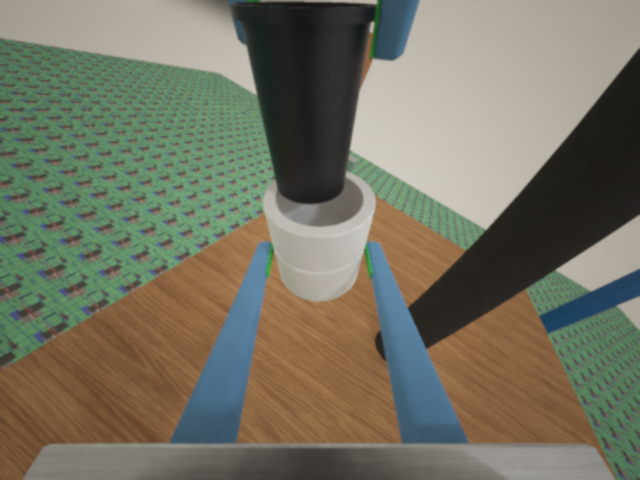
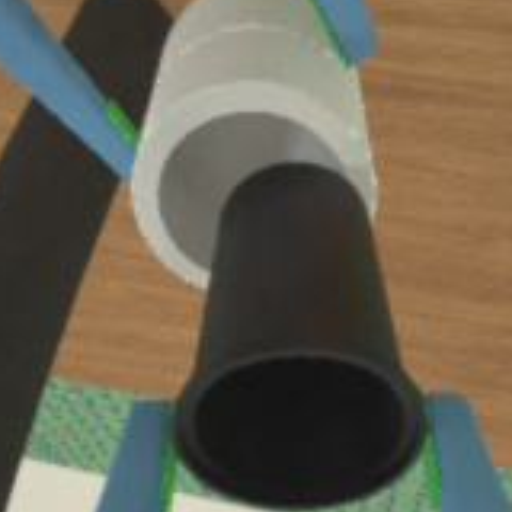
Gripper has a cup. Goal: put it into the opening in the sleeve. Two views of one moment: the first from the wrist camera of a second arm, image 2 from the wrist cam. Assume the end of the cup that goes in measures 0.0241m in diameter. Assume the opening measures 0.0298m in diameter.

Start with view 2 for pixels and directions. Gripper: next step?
Shift the cup 6 mm left and 4 mm toward the camera. Then guide it straight in.

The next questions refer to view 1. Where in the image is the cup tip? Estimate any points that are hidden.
(310, 182)

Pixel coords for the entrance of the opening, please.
(319, 195)

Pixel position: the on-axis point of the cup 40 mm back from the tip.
(306, 23)

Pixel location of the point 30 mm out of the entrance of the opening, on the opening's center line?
(320, 89)

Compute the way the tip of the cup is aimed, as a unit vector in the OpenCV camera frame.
[-0.01, 0.65, 0.76]

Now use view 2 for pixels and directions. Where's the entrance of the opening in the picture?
(254, 206)

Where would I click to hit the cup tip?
(294, 232)

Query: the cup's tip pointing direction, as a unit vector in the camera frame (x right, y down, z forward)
[0.00, -0.77, 0.64]

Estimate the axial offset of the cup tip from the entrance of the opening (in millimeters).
0 mm

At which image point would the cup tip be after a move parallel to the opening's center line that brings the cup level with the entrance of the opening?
(294, 231)

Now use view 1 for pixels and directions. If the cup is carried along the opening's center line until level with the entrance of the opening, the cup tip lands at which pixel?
(310, 183)

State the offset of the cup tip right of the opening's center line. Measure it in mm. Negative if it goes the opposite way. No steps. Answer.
-3

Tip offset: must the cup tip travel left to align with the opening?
No
